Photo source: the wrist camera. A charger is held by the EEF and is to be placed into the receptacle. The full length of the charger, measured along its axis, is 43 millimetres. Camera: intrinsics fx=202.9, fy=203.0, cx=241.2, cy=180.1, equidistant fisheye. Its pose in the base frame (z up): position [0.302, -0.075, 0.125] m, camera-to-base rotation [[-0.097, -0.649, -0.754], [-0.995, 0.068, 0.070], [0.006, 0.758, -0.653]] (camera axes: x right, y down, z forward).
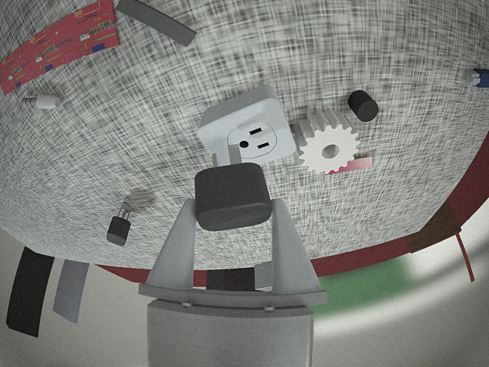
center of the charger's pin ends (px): [225, 153]
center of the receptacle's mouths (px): [252, 141]
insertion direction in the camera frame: [-0.01, -0.76, 0.65]
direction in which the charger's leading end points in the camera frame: [-0.16, -0.82, 0.55]
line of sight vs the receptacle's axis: 38°
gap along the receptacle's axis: 12.1 mm
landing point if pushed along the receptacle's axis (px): [226, 140]
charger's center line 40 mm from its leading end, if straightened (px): [221, 210]
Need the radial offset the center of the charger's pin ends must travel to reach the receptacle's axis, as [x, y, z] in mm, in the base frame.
[-2.1, -16.7, 0.0]
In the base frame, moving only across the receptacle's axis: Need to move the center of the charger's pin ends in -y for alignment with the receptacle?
yes
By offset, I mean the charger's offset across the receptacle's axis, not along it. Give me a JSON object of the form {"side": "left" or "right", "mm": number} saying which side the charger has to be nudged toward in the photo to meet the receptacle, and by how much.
{"side": "right", "mm": 16.8}
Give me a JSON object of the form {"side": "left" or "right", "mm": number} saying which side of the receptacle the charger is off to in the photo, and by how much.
{"side": "left", "mm": 16.8}
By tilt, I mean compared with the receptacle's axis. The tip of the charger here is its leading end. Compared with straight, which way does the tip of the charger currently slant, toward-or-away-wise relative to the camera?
Toward the camera
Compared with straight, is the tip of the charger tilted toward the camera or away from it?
The tip is tilted 7° toward the camera.
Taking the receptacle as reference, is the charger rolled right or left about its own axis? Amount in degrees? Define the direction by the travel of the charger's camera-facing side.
right, 23°
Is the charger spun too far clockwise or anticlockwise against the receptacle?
clockwise
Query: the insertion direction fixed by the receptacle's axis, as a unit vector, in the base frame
[0.00, 0.00, -1.00]
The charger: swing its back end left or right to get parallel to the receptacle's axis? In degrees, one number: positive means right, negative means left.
-9
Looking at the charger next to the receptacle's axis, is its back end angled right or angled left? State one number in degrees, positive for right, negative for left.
9
